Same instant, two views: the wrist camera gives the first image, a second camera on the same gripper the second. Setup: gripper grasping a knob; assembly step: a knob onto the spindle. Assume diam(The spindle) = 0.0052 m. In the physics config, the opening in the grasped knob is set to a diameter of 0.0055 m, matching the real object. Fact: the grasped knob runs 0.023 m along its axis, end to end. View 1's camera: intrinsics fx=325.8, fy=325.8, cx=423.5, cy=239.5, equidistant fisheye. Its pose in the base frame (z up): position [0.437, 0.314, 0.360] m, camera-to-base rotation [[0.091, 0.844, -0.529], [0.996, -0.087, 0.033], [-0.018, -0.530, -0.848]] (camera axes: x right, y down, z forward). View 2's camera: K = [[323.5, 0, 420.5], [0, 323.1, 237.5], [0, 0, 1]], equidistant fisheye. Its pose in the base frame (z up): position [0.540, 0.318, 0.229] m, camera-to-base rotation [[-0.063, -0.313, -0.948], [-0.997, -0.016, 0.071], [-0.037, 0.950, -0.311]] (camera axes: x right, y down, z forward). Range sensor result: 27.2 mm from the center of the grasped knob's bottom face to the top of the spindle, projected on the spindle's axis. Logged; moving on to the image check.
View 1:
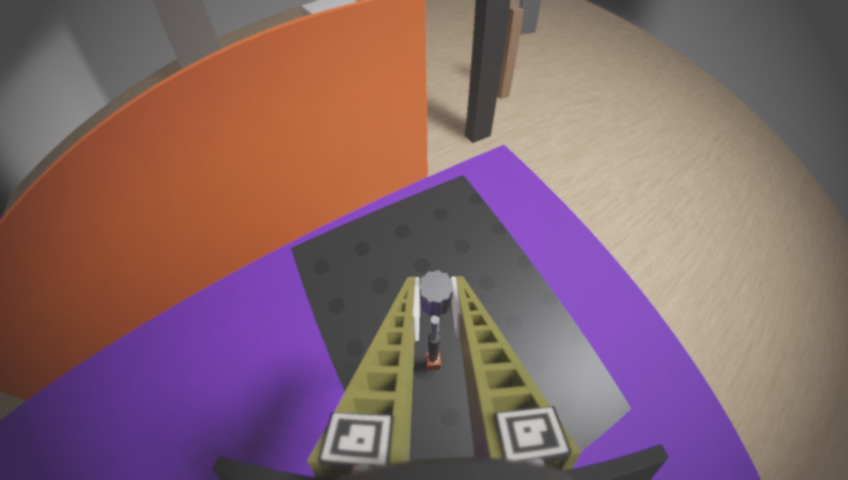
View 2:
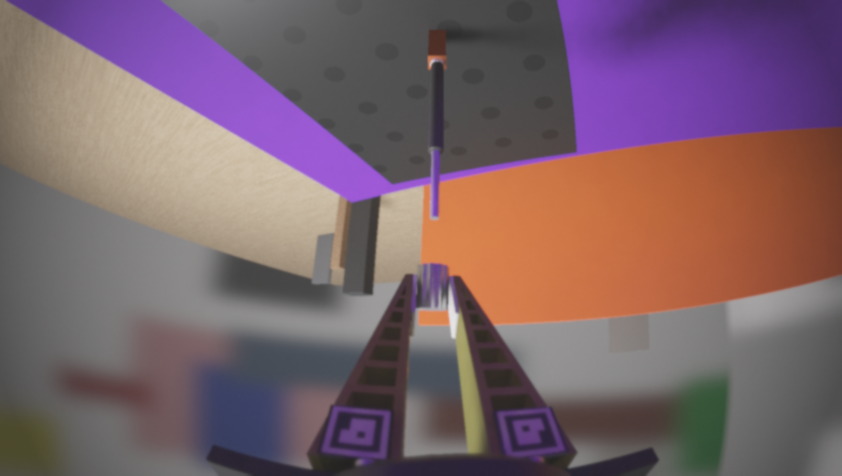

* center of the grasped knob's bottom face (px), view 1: x=435, y=302
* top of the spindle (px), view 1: x=435, y=319
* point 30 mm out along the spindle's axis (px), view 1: x=435, y=302
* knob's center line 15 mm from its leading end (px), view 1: x=435, y=292
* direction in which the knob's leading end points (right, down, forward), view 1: [0.02, 0.53, 0.85]
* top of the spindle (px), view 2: x=434, y=218
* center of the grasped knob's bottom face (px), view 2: x=433, y=266
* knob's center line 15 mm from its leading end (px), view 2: x=432, y=294
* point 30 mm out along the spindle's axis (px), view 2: x=432, y=271
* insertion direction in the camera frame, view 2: [0.04, -0.95, 0.31]
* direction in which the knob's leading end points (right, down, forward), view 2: [0.04, -0.95, 0.31]
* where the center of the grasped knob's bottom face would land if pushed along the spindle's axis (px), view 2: x=434, y=219
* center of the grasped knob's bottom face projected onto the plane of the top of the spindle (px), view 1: x=434, y=317
